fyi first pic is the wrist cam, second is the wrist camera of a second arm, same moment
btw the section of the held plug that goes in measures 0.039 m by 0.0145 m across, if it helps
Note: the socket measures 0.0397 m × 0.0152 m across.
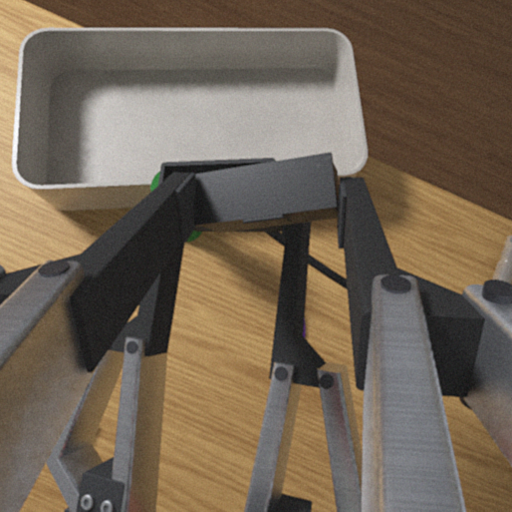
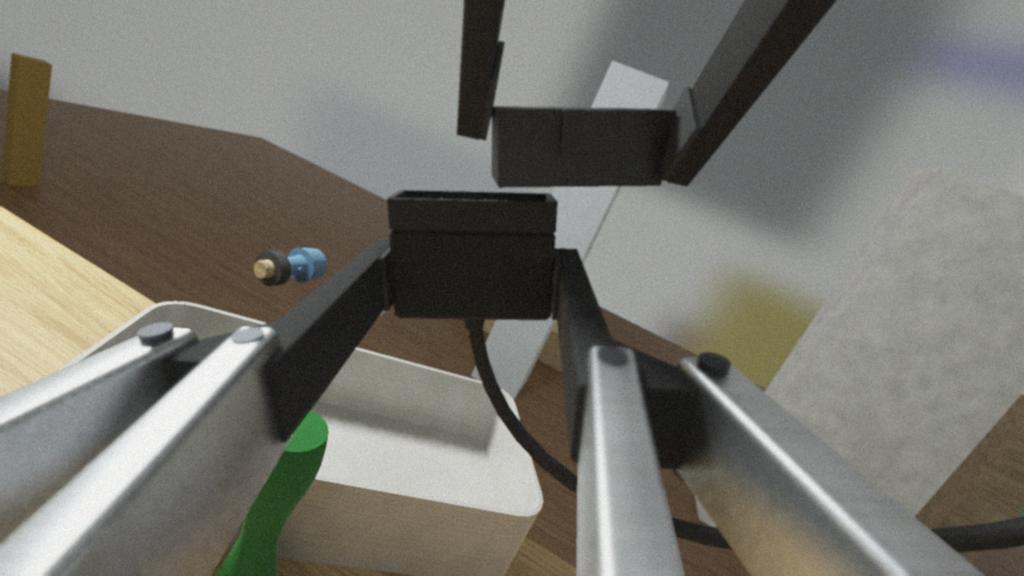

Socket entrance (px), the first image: [213, 184]
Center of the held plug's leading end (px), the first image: [277, 202]
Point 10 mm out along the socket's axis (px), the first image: [201, 174]
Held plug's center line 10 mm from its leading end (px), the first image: [268, 195]
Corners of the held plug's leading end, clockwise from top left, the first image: [218, 189], [337, 170], [342, 217], [220, 233]
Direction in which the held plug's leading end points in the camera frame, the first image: [0.27, 0.17, 0.95]
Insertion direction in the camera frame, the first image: [0.25, 0.25, 0.93]
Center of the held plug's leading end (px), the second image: [573, 181]
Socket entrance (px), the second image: [474, 195]
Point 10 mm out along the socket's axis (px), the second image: [474, 156]
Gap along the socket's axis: 5 mm
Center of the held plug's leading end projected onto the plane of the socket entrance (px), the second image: [571, 202]
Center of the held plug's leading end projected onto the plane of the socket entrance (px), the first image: [281, 207]

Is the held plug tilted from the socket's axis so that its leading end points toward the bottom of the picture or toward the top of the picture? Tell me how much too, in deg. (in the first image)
5° up

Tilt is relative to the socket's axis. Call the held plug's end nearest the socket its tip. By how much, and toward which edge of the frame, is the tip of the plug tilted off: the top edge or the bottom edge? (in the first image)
5° toward the top edge

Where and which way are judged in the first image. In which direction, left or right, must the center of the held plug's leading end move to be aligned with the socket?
Left

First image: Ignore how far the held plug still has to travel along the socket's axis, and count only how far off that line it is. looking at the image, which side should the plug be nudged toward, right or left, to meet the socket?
left

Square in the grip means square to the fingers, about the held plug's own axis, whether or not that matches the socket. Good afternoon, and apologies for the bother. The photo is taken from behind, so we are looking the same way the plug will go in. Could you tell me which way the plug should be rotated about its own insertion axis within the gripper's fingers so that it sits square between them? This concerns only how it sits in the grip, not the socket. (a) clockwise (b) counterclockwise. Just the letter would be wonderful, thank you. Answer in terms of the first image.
a

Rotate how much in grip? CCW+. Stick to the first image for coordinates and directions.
-7°

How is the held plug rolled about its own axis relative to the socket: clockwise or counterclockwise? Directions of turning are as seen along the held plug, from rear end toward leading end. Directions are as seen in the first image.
Counterclockwise

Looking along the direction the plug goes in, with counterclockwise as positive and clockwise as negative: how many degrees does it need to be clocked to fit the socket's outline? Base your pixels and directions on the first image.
-7°

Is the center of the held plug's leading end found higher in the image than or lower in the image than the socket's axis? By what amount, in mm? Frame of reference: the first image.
10 mm lower
